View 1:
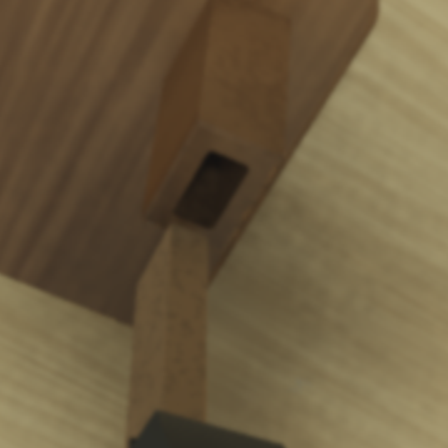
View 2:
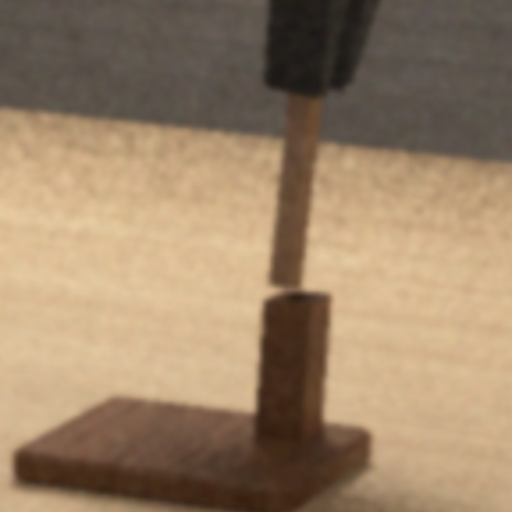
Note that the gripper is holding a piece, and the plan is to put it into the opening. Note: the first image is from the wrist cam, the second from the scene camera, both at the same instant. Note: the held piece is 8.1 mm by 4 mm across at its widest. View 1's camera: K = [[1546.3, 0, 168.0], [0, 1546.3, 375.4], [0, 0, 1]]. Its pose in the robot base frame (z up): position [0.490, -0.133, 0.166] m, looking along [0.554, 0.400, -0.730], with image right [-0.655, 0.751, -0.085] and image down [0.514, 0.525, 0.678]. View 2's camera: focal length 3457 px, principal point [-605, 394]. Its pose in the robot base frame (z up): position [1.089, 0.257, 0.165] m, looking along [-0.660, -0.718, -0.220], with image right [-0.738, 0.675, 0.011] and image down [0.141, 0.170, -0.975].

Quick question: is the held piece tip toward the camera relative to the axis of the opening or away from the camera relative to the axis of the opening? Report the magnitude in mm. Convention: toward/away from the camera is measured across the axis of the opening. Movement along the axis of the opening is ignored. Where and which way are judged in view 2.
Toward, 6.9 mm
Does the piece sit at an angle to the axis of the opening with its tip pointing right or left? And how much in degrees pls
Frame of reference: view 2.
Left, 2°
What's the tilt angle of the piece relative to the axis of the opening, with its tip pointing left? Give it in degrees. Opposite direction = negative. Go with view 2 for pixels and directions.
+2
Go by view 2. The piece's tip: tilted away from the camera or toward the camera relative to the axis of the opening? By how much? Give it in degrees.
Toward, 7°
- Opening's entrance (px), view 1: [210, 191]
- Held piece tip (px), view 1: [172, 262]
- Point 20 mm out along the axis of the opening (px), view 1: [195, 331]
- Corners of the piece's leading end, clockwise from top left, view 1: [171, 220], [209, 237], [173, 301], [135, 286]
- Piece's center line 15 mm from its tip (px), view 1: [168, 353]
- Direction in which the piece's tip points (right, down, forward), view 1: [0.03, -0.59, 0.81]
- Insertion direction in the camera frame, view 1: [0.09, -0.68, 0.73]
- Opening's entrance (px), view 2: [297, 296]
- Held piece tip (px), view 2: [284, 286]
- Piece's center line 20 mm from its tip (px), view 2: [297, 174]
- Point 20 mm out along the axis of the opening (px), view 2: [305, 185]
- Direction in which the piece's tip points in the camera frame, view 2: [-0.08, 0.99, 0.11]
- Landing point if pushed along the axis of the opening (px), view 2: [283, 302]
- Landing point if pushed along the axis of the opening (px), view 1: [174, 243]
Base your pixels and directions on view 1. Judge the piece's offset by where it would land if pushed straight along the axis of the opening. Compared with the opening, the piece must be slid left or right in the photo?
Right
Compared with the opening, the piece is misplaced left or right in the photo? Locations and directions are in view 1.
Left
